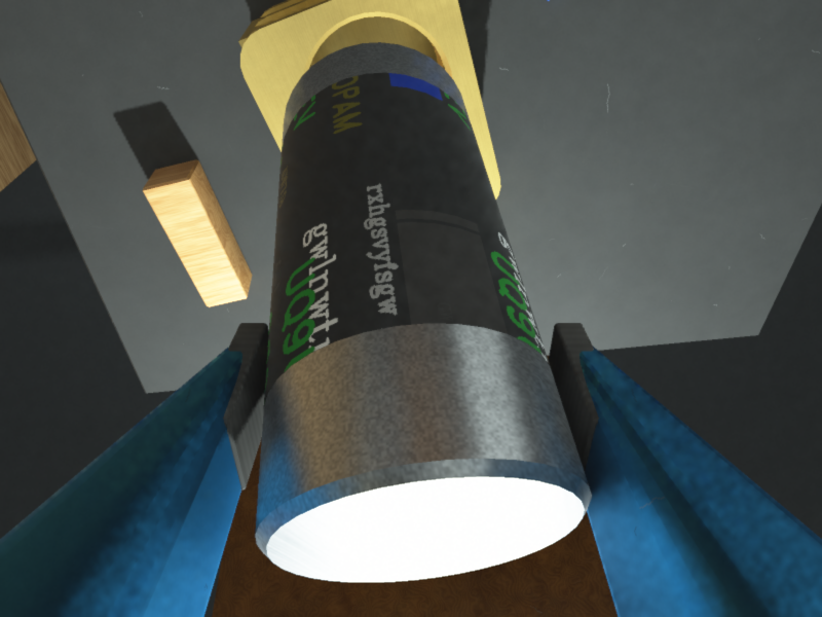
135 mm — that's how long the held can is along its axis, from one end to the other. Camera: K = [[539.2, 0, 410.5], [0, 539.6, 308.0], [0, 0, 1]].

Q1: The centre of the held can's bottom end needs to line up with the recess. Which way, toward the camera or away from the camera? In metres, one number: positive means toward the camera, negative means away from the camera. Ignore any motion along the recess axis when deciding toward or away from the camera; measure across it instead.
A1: -0.009
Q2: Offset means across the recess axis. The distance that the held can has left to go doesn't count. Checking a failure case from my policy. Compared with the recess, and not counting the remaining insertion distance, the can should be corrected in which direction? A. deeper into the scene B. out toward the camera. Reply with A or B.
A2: A
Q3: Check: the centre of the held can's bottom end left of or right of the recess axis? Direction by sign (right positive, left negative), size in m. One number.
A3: -0.003
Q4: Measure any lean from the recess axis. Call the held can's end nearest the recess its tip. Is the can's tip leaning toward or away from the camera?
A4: It's leaning toward the camera.
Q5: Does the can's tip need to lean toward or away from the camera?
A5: It needs to lean away from the camera.
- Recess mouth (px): (378, 97)
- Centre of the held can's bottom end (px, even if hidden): (376, 131)
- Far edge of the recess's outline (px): (391, 164)
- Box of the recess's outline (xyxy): [306, 17, 448, 166]
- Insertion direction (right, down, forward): [-0.11, -0.60, 0.79]
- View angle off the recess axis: 16 degrees
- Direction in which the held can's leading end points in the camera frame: [-0.11, -0.77, 0.63]
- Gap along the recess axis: 0.070 m
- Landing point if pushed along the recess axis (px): (367, 77)
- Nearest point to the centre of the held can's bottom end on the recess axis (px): (390, 156)
